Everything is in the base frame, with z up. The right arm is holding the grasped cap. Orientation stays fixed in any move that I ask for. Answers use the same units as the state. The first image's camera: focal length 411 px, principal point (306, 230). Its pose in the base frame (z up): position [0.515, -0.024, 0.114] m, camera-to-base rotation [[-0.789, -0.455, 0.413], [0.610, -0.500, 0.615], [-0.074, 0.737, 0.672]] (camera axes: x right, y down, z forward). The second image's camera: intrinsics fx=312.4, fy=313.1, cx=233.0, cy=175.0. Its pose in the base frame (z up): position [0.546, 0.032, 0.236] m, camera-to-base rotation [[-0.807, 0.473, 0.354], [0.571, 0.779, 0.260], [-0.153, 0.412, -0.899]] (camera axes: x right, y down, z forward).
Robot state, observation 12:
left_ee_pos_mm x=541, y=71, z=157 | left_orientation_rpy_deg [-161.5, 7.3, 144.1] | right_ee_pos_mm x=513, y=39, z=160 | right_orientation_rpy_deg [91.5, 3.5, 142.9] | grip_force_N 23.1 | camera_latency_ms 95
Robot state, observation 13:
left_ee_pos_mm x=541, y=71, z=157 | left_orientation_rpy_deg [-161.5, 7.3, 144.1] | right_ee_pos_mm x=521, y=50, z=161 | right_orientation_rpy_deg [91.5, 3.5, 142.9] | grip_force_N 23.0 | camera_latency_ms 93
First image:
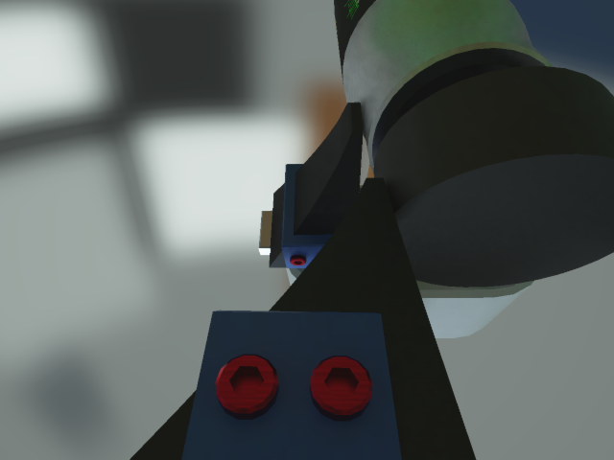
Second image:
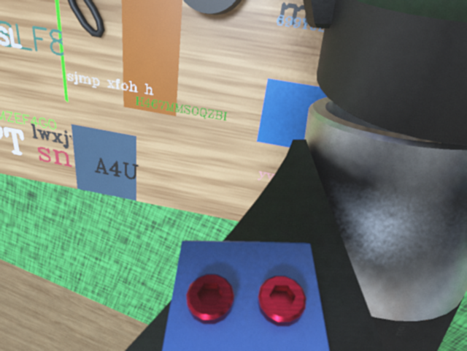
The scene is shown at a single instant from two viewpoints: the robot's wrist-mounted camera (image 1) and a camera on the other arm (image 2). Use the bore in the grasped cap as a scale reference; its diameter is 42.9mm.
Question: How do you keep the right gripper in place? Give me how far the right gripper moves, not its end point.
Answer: x=0, y=0, z=0
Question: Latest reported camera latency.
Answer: 93 ms
